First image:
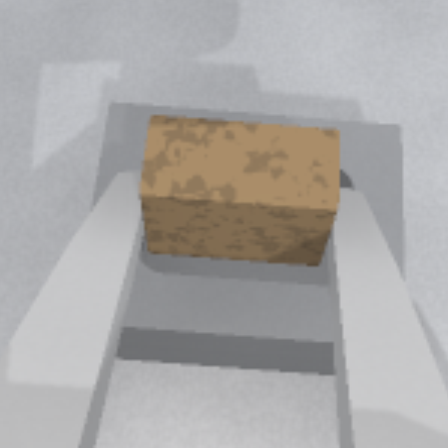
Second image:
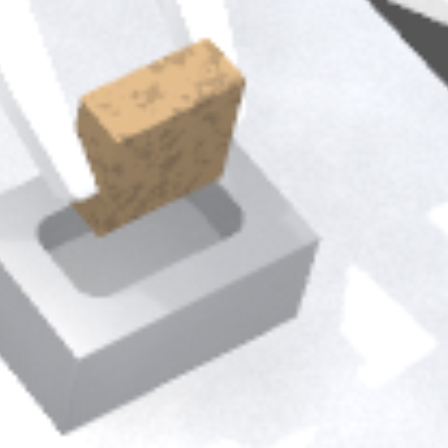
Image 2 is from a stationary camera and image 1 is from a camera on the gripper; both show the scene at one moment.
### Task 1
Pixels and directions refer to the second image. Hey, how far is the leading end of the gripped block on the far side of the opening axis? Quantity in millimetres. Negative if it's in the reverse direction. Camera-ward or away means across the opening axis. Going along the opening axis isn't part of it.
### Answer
3
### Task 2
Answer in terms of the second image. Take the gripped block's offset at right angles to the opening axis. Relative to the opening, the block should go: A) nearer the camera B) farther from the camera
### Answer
A
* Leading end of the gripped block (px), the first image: [237, 222]
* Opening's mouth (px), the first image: [248, 216]
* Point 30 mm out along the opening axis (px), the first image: [258, 124]
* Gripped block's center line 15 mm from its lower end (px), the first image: [240, 180]
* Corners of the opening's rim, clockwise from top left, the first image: [149, 150], [354, 166], [353, 288], [132, 270]
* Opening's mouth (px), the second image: [140, 225]
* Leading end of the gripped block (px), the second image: [142, 184]
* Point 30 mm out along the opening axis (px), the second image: [171, 88]
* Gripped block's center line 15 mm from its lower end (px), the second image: [157, 116]
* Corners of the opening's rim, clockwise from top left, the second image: [25, 226], [189, 147], [254, 224], [90, 305]
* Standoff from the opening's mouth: 5 mm
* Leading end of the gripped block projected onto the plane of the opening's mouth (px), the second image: [137, 208]
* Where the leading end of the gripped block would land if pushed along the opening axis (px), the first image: [236, 236]
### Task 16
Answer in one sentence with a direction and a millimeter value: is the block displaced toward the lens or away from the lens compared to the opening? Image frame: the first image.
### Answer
It is displaced 3 mm toward the lens.
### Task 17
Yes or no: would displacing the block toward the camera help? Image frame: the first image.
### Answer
No
